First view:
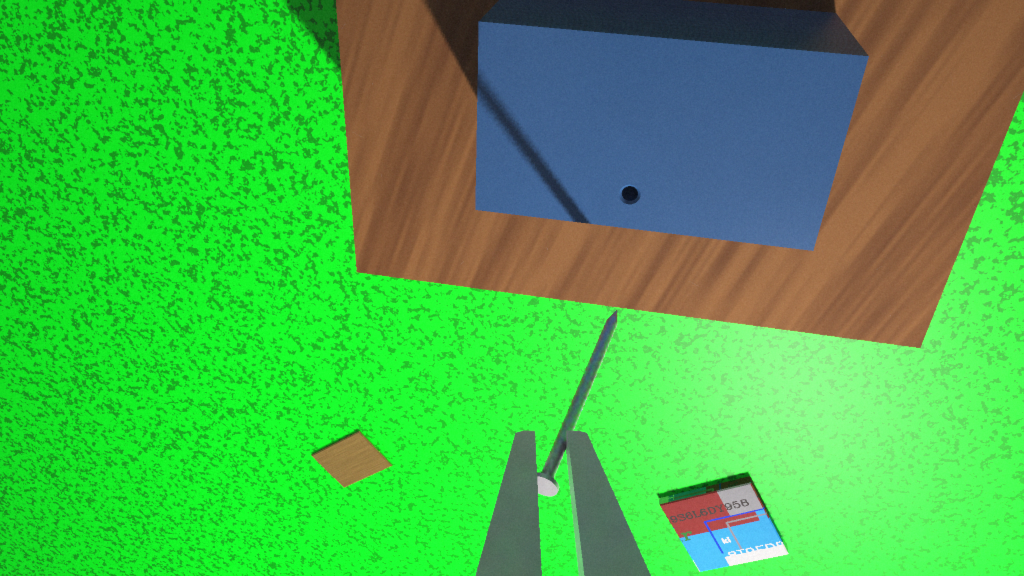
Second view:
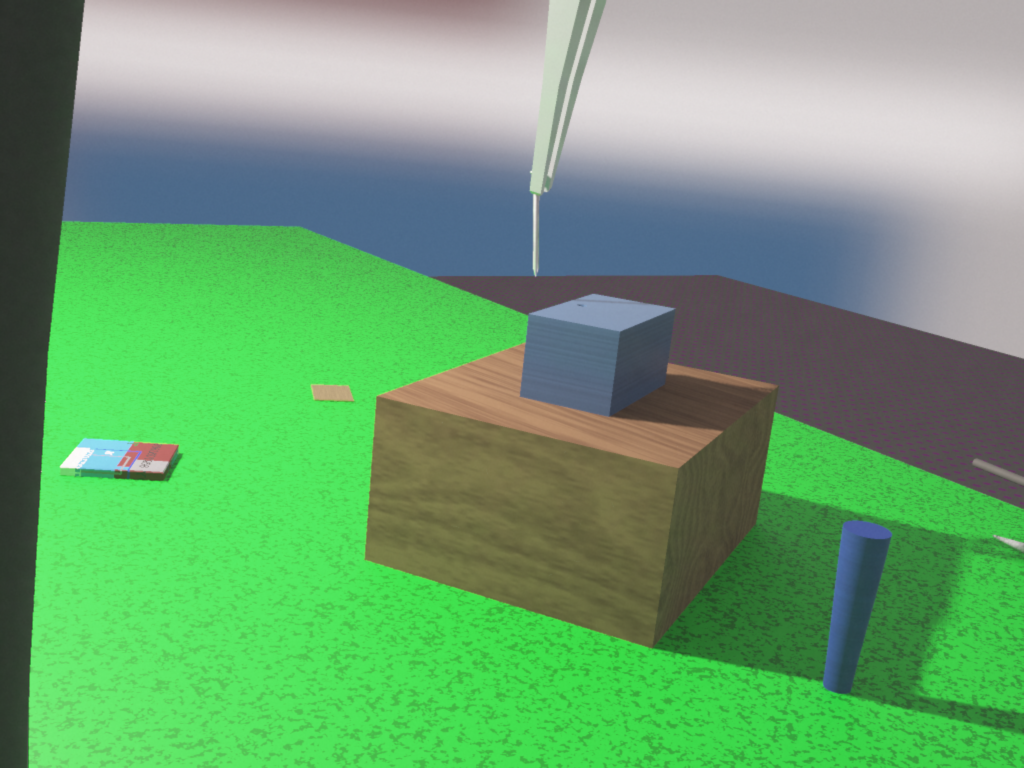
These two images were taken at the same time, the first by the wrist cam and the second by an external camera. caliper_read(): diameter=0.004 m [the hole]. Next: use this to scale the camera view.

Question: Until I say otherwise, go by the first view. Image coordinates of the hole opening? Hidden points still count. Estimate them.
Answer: (629, 194)

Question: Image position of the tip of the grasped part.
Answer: (616, 310)

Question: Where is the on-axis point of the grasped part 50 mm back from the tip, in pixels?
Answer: (551, 465)

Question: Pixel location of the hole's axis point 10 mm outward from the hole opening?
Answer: (627, 212)

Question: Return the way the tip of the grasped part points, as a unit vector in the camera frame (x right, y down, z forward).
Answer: [0.37, -0.64, 0.68]

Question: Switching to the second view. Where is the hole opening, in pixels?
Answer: (582, 305)

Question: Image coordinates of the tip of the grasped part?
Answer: (535, 276)

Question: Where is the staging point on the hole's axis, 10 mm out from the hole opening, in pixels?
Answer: (584, 286)

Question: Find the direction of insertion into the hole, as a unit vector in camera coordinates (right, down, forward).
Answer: [-0.10, 0.96, 0.25]

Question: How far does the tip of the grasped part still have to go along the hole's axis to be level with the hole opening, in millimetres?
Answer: 11 mm

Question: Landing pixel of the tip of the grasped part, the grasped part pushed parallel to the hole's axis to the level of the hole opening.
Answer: (533, 296)

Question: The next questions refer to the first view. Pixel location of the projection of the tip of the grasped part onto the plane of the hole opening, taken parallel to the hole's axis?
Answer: (619, 289)

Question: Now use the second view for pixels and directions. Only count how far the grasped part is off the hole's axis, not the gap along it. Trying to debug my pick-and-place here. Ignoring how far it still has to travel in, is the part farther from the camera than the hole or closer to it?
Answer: Farther

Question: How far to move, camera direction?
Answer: 10 mm toward the camera.

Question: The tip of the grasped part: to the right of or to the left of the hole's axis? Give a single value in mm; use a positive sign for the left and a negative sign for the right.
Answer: 26

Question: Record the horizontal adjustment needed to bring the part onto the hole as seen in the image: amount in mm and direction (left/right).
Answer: 26 mm right

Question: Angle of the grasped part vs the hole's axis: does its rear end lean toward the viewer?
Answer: no

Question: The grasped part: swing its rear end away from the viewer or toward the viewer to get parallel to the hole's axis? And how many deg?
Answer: toward, 14.3°
